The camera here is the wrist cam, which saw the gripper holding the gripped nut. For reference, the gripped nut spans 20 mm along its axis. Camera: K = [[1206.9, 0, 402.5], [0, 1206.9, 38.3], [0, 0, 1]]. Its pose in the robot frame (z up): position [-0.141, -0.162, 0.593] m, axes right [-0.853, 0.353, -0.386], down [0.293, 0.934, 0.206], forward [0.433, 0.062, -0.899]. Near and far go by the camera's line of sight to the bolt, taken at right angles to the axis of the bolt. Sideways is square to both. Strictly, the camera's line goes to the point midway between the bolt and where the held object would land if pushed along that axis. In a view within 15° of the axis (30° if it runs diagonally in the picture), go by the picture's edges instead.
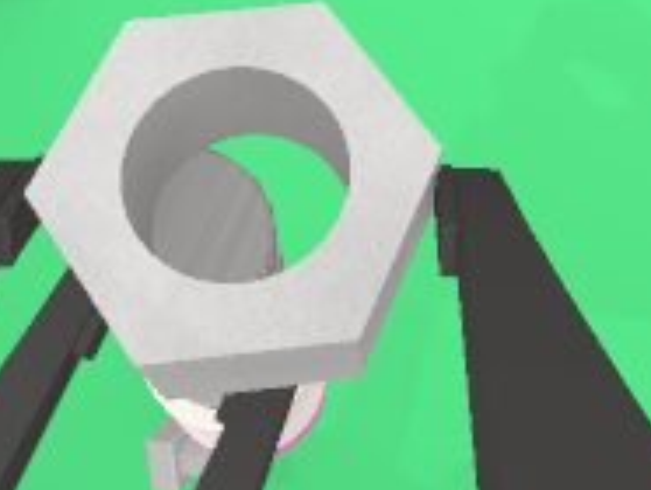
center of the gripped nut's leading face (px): x=253, y=228
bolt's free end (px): x=177, y=232
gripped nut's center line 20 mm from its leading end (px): x=236, y=172
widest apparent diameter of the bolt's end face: 184 px
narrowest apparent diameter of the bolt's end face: 169 px
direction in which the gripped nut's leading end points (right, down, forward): [-0.02, 0.44, 0.90]
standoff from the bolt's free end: 0.2 mm
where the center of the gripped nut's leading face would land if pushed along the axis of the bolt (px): x=253, y=228

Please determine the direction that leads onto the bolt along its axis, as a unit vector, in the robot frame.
[0.54, 0.46, -0.71]

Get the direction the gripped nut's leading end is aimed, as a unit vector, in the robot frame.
[0.54, 0.46, -0.71]

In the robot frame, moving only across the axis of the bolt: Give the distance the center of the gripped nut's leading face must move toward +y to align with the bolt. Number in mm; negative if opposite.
-2.9
